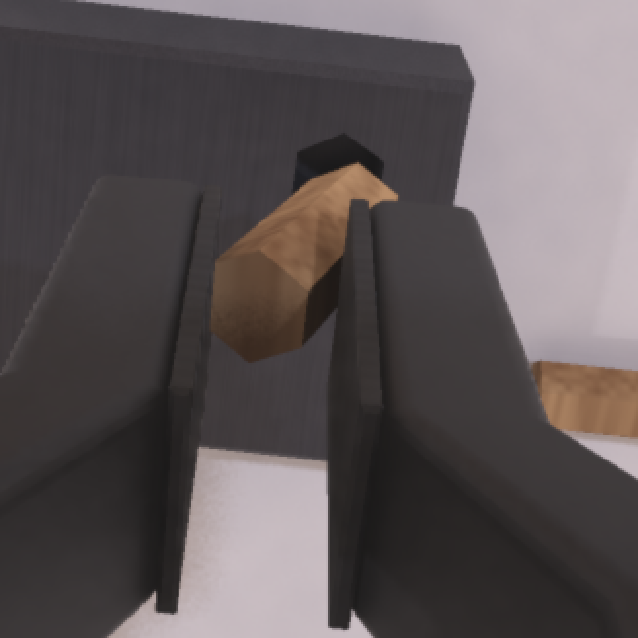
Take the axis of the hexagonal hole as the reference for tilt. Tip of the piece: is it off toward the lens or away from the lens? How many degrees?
Away from the lens, 5°
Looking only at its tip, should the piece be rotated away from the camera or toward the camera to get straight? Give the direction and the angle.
Toward the camera, 5°
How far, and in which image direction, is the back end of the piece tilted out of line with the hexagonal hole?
18° to the left
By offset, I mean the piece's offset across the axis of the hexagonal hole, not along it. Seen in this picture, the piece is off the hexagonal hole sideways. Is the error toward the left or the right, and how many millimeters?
Toward the right, 1.2 mm
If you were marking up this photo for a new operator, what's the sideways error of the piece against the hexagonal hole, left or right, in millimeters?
Right, 1.2 mm
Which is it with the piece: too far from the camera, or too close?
Too close to the camera, 5.2 mm.
